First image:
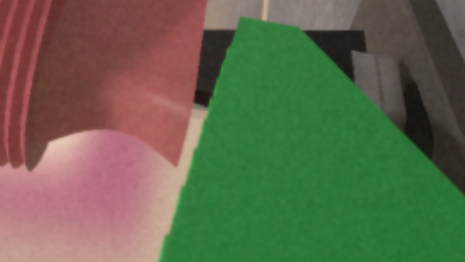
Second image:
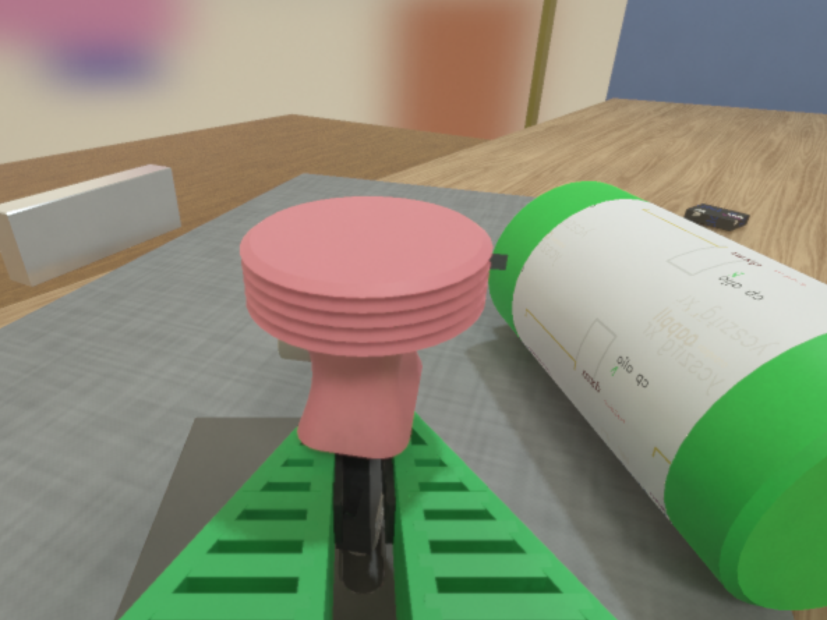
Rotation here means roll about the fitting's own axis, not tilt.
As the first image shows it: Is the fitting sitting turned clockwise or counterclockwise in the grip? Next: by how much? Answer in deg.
Clockwise, 12 deg
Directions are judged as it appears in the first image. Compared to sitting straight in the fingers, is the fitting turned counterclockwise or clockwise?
Clockwise
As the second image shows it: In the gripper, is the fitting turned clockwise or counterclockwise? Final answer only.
Clockwise
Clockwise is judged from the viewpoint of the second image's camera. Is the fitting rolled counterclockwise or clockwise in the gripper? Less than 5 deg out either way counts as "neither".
Clockwise
